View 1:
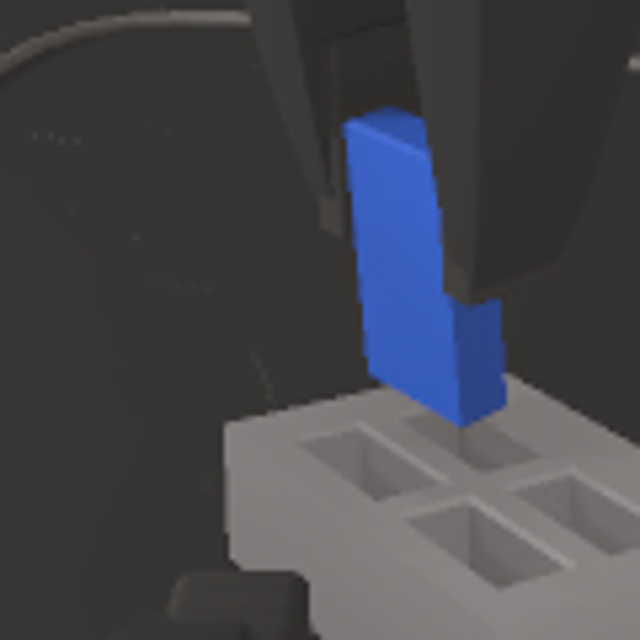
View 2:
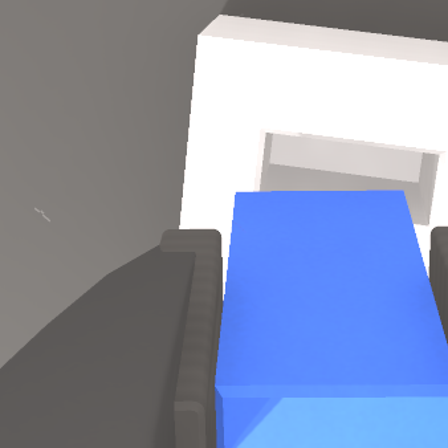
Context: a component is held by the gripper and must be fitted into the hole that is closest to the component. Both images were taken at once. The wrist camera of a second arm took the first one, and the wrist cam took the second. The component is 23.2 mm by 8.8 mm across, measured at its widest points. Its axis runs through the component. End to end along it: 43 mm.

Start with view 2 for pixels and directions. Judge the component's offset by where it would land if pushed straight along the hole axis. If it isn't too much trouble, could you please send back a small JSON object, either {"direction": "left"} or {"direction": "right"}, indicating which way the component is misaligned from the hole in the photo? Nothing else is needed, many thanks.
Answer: {"direction": "left"}
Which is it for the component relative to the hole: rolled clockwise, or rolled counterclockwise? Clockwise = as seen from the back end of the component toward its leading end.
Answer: counterclockwise
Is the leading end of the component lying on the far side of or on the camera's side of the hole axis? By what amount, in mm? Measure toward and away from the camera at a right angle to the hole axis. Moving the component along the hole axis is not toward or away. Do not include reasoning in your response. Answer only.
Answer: far side, 3 mm
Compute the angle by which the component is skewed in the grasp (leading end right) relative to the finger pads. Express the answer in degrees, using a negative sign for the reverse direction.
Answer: 1
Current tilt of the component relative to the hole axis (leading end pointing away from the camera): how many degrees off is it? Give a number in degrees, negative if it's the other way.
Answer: -7
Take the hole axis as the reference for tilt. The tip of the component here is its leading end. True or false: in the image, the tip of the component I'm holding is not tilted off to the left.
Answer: False
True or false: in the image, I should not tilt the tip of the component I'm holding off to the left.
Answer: True
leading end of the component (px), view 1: (436, 393)
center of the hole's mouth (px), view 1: (469, 434)
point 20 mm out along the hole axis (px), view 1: (469, 310)
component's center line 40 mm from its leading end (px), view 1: (416, 152)
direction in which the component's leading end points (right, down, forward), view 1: [0.06, 0.91, 0.41]
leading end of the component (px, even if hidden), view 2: (318, 216)
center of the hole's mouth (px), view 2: (347, 181)
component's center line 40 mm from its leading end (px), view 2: (334, 406)
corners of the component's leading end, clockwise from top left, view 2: (241, 194), (396, 192), (395, 239), (242, 240)
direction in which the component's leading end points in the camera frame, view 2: [0.01, -0.31, 0.95]
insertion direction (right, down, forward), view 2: [0.08, -0.19, 0.98]
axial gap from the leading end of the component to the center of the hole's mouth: 6 mm
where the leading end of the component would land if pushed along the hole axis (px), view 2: (320, 202)
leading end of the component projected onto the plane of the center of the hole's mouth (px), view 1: (436, 431)
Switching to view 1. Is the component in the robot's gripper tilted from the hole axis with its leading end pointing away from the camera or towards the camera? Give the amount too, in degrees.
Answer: away, 8 deg
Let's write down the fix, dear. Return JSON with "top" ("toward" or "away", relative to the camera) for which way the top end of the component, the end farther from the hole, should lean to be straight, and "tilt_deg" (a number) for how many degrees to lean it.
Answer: {"top": "away", "tilt_deg": 8}
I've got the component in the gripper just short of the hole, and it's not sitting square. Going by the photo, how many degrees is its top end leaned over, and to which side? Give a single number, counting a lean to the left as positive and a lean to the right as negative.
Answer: 4°
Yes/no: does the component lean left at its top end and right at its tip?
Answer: yes
